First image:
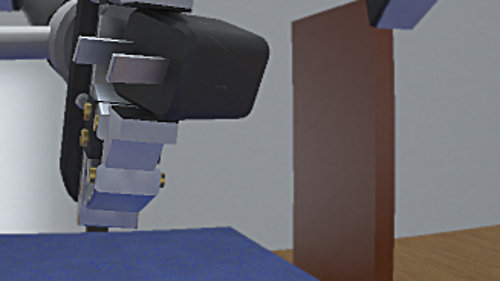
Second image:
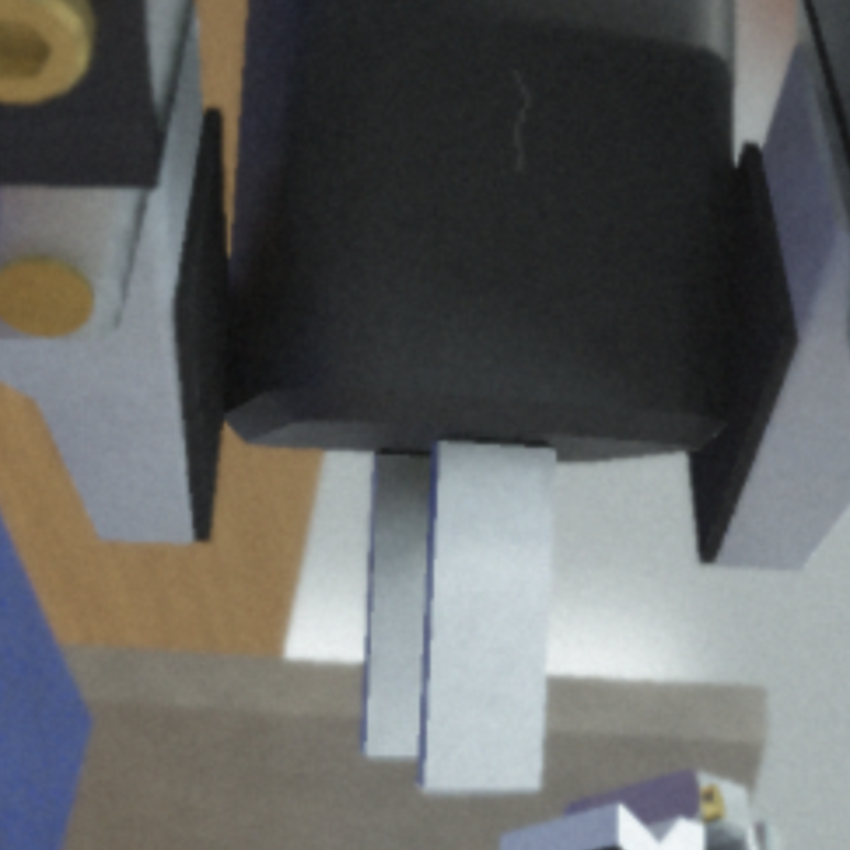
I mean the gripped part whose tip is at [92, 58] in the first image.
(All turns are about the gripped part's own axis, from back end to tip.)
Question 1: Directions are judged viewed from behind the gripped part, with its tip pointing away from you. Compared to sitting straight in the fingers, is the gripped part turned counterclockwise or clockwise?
Counterclockwise
